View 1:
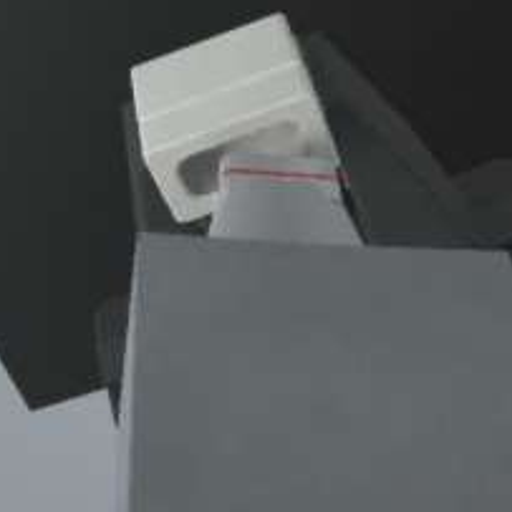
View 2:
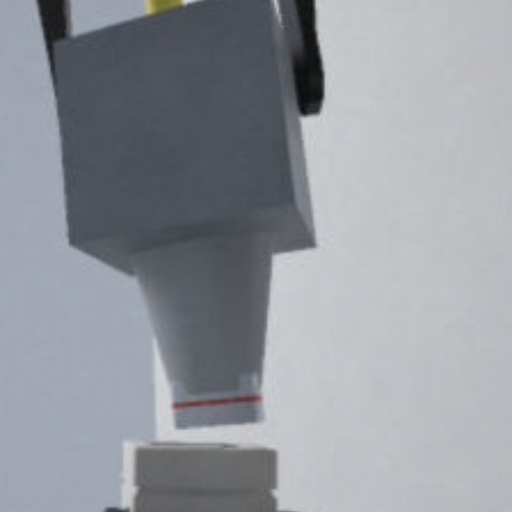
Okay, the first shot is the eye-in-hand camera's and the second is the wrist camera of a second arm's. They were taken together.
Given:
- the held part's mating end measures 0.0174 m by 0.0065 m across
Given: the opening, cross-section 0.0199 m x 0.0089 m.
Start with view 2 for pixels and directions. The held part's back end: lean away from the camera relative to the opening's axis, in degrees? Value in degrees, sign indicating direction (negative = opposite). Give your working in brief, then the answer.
If it were straight, the held part would be seen about 87° from end-on
It's seen about 90° from end-on
Its back end leans 90 - 87 = 3° further from the camera, so its tip points nearer to the camera
=> 3
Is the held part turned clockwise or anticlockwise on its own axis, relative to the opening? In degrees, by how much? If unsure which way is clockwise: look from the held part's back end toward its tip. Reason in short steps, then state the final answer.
Across its tip, its midline runs from (178, 429) to (262, 422)
Matched to the opening, that would run from (178, 429) to (260, 422)
So it's rolled about 26° clockwise
=> clockwise, 26 degrees
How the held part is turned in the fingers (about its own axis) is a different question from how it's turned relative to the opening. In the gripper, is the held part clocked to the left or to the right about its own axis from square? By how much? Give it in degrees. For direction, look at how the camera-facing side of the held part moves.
left, 17 degrees
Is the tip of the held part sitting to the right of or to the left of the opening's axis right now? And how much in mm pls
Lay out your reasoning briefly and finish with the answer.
Tip at (219, 426), opening at (197, 444)
Gap along the axis ≈ 3.7 mm
Pushed straight in, it lands at (219, 445)
Its miss has a component of 22.1 px to the right
Scale that way ≈ 5.17 px/mm
Offset = 22.1 / 5.17 = 4.3 mm
=> right, 4.3 mm
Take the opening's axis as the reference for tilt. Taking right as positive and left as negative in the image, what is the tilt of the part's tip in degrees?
7°
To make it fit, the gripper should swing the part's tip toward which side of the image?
Left
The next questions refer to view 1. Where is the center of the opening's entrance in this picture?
(244, 161)
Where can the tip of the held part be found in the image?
(276, 171)
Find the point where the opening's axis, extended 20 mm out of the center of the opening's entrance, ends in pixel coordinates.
(269, 254)
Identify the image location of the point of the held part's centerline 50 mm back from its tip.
(311, 444)
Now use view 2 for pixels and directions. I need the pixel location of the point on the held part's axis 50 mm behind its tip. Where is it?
(193, 181)
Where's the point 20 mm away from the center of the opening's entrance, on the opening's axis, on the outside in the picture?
(198, 342)
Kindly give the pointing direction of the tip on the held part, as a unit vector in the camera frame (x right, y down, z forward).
[0.08, 0.98, -0.16]
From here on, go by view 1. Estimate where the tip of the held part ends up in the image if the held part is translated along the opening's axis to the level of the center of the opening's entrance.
(271, 155)
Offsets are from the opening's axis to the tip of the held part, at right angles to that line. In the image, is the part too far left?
No
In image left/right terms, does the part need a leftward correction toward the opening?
Yes
